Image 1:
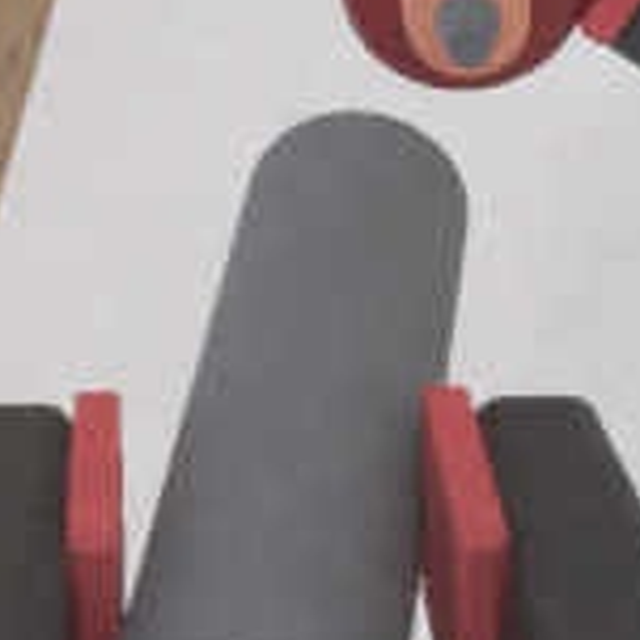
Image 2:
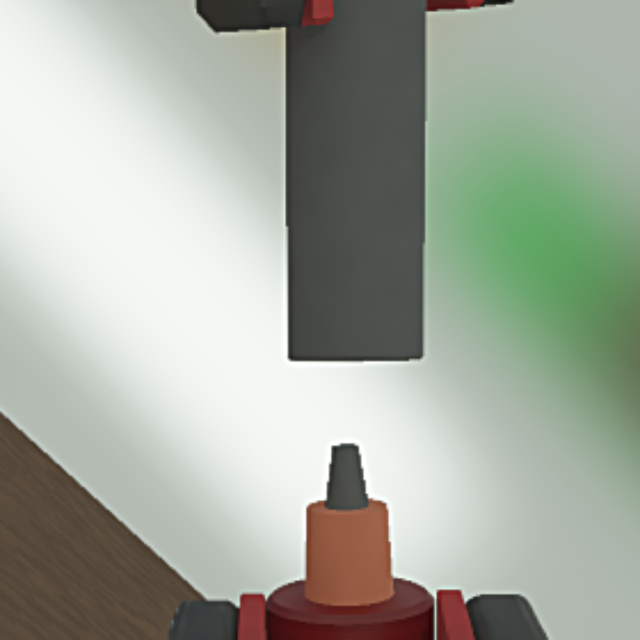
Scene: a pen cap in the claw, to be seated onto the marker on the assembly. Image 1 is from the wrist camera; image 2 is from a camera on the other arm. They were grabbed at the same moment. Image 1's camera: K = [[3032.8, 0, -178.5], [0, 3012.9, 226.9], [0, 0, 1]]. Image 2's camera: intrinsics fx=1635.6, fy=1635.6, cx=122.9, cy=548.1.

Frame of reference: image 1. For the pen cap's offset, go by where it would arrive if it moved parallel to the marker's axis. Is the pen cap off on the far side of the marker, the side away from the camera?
Yes
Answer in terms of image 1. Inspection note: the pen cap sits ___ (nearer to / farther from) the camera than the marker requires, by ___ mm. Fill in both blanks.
Farther from, 6 mm
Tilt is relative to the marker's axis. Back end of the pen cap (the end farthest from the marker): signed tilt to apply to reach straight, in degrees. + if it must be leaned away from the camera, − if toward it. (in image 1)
-4°
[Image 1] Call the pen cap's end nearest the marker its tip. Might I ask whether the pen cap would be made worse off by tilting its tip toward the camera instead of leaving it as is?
Yes
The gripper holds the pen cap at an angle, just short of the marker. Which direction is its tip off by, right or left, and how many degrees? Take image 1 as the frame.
Right, 5 degrees
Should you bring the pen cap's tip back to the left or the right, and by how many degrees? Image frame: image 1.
The left, 5°
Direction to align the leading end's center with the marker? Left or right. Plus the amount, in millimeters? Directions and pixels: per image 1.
6 mm right
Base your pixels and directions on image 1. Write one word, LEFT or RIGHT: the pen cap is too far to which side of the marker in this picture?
LEFT
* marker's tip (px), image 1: (470, 49)
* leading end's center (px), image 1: (356, 207)
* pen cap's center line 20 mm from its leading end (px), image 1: (317, 396)
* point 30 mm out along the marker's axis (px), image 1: (490, 273)
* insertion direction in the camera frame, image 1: [0.17, -0.38, 0.91]
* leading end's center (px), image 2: (354, 360)
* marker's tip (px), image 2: (345, 445)
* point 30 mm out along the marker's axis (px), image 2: (335, 52)
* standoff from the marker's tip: 6 mm
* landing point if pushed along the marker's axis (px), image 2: (356, 427)
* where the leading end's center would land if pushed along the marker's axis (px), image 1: (357, 168)
